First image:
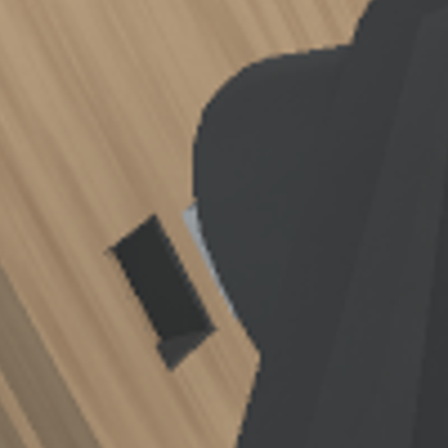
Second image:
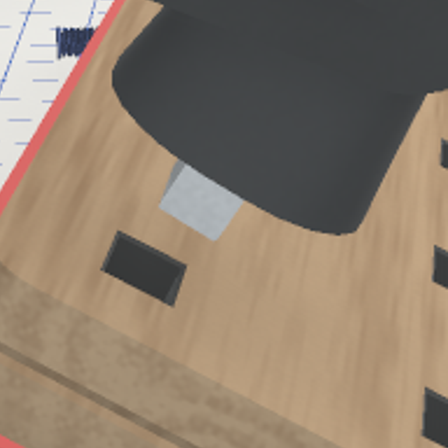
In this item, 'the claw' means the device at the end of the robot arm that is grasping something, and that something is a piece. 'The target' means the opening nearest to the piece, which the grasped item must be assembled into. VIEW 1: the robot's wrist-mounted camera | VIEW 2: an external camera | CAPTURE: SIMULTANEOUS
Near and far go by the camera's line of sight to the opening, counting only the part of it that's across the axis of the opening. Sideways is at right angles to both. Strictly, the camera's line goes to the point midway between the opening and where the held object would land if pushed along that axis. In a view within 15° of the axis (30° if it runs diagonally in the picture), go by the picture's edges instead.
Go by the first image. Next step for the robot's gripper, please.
Swing the piece's rear end 5.6° toward the viewer, pivoting on its tip. Shift the piece 0.2 cm toward the bottom of the picture and 0.1 cm toward the viewer. Then push it straight in.
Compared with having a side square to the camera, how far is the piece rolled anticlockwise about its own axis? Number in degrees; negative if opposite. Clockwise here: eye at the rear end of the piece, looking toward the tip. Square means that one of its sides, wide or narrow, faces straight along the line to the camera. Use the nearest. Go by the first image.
17.4
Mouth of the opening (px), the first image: [162, 291]
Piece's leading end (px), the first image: [224, 251]
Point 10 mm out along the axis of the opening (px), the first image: [254, 266]
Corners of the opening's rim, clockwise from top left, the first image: [109, 253], [155, 218], [212, 328], [169, 366]
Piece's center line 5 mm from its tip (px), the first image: [276, 236]
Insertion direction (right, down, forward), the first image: [-0.77, 0.32, 0.56]
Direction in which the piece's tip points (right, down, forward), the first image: [-0.82, 0.31, 0.48]
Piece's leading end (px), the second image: [192, 206]
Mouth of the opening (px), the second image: [144, 267]
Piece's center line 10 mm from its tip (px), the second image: [250, 119]
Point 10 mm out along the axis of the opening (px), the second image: [193, 176]
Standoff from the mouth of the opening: 0.7 cm
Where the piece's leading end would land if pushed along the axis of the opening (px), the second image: [158, 268]
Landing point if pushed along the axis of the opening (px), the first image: [162, 269]
